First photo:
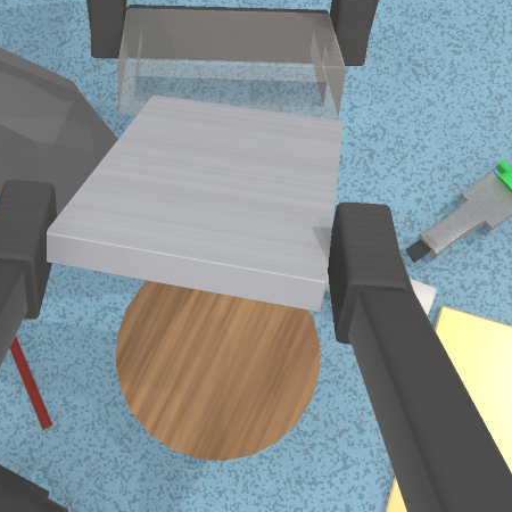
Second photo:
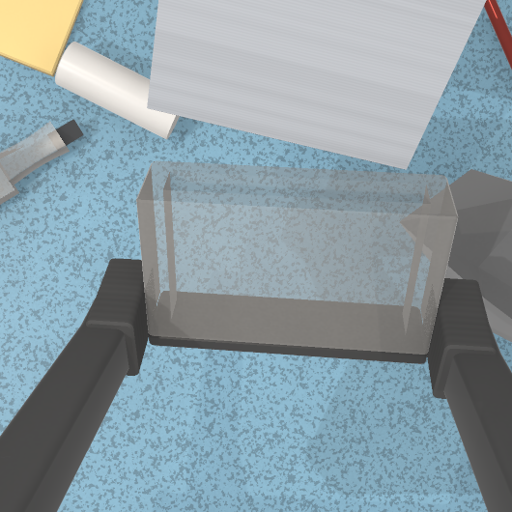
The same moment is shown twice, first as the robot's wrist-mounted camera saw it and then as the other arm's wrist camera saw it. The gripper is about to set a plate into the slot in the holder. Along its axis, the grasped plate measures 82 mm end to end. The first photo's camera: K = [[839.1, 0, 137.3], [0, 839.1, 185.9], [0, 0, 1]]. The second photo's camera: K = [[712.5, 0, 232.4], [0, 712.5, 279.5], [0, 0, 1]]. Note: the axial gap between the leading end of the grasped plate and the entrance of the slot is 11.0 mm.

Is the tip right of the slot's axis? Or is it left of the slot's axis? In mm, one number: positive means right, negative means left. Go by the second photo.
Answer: -4
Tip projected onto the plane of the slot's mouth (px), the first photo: (243,97)
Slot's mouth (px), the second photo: (295,186)
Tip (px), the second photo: (279,130)
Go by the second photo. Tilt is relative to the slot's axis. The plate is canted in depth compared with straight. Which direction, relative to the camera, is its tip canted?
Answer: Away from the camera
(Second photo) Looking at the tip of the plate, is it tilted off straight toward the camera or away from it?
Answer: Away
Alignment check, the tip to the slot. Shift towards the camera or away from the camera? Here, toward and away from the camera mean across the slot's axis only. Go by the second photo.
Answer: Towards
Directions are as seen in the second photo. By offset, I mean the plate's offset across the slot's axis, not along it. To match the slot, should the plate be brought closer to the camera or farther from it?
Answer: Closer
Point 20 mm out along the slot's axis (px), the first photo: (231,131)
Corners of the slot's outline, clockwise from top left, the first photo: (134,76), (327,82), (323,107), (134,101)
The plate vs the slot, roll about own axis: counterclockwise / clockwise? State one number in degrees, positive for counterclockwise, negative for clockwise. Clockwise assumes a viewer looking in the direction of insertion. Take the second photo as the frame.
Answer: -1
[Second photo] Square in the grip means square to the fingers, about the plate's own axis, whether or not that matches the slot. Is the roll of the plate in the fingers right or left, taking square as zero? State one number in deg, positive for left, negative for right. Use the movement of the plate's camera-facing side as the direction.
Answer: 1
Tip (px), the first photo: (244,118)
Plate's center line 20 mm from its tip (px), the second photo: (306,34)
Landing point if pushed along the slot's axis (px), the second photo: (276,181)
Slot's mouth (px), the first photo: (229,91)
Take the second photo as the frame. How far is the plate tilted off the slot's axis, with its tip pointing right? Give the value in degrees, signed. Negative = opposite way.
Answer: -11
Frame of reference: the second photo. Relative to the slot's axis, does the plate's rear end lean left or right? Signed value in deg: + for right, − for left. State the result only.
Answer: 11
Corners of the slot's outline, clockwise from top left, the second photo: (169,171), (426,184), (431,203), (163,189)
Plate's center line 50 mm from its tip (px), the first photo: (211,197)
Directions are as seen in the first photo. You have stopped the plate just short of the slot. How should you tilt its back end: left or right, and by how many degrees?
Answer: Right, 10°
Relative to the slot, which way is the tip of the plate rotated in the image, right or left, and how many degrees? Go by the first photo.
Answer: Right, 10 degrees
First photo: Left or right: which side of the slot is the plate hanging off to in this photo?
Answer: right
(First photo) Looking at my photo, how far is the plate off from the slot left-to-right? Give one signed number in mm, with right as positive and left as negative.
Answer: +4 mm
